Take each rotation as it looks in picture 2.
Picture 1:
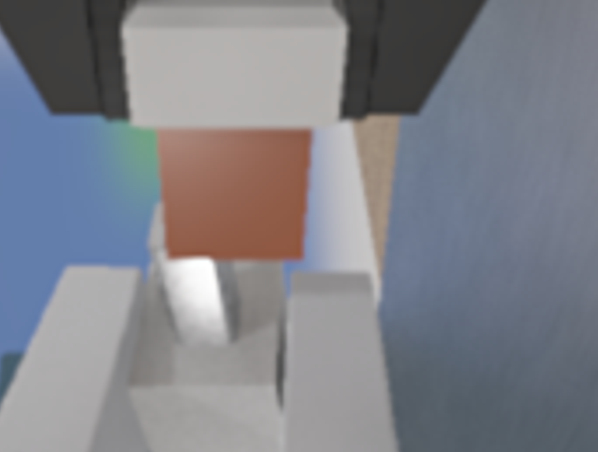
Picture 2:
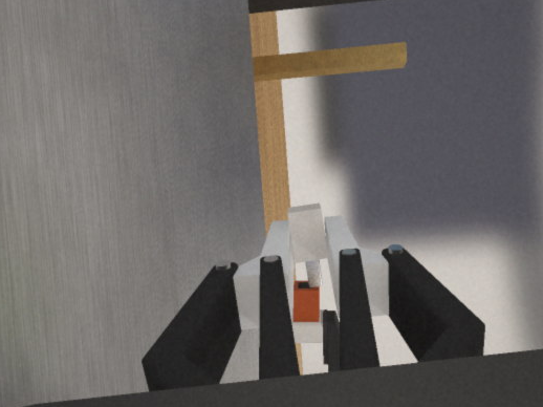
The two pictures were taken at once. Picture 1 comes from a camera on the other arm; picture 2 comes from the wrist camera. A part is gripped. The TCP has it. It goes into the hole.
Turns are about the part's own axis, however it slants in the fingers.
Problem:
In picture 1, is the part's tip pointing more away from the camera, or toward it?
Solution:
toward
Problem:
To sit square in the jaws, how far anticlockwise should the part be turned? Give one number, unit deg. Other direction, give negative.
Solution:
0
